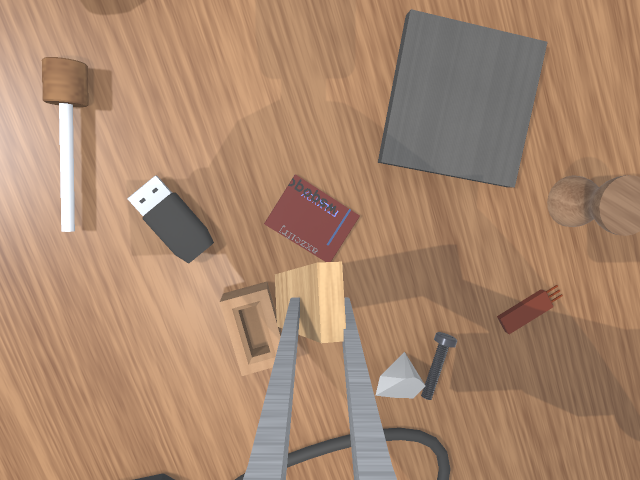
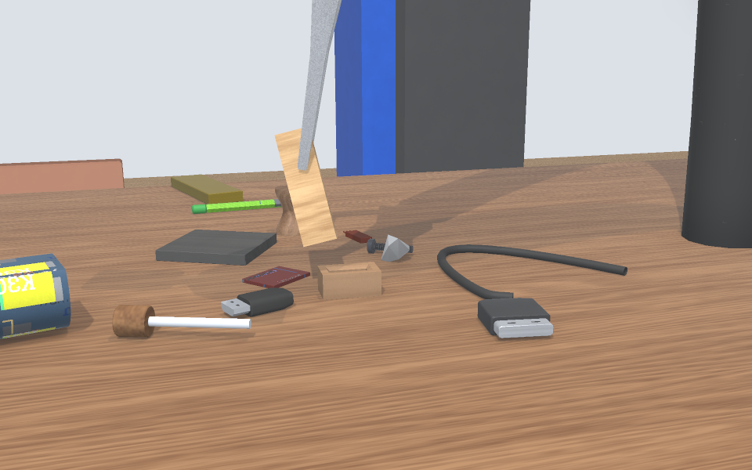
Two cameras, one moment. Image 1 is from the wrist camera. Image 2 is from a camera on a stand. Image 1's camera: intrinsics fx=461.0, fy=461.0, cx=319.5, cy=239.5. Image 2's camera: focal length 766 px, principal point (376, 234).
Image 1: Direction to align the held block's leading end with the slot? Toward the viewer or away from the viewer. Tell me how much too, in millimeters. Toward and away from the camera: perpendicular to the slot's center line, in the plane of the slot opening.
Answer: 16 mm away

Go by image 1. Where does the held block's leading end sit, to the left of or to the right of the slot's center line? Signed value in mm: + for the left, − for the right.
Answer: -11

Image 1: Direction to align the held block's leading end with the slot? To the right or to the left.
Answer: left

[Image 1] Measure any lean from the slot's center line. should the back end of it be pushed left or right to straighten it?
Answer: left

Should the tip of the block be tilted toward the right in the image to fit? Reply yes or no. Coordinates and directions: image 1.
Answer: yes

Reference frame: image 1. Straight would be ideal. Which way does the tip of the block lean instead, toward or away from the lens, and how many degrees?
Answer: Away from the lens, 14°

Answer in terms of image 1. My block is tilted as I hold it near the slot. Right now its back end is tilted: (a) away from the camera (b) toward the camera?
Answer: b

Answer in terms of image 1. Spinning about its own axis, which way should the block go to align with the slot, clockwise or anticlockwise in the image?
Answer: It should go anticlockwise.

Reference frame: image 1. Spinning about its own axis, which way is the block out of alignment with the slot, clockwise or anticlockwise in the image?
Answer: It's out clockwise.
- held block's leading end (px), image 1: (284, 299)
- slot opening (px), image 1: (254, 333)
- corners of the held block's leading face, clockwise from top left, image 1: (274, 274), (291, 273), (293, 325), (277, 326)
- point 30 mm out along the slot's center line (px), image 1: (251, 363)
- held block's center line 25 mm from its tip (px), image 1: (298, 300)
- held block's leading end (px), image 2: (320, 242)
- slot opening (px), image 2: (349, 268)
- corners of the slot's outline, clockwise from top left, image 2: (329, 267), (365, 265), (368, 269), (331, 271)
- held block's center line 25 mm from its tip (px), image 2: (309, 198)
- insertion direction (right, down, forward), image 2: [0.00, 0.97, 0.24]
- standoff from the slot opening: 11 mm
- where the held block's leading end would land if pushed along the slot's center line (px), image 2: (321, 262)
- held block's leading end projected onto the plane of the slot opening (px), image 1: (283, 292)

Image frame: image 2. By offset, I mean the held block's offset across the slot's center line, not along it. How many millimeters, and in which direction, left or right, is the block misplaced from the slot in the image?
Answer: 15 mm, left

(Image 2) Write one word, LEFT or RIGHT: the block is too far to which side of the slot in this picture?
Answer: LEFT
